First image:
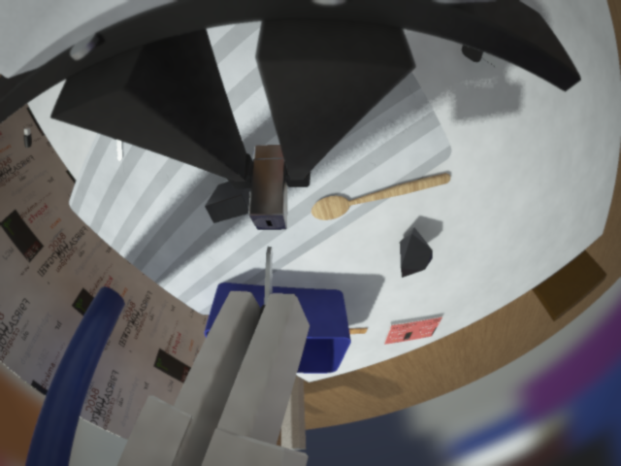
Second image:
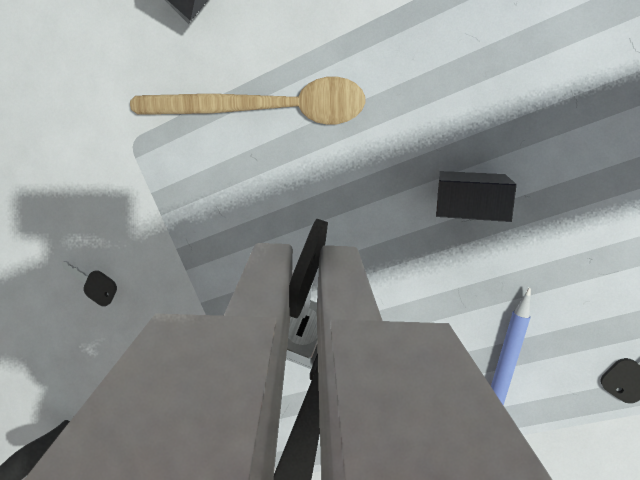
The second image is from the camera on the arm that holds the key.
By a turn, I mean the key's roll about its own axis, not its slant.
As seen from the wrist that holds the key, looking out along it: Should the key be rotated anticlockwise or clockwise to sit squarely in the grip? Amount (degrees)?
17.9° anticlockwise
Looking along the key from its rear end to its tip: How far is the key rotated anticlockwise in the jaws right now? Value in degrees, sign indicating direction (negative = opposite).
-17.9
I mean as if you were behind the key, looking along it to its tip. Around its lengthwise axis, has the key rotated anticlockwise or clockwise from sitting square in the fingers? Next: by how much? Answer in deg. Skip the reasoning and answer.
17.9° clockwise
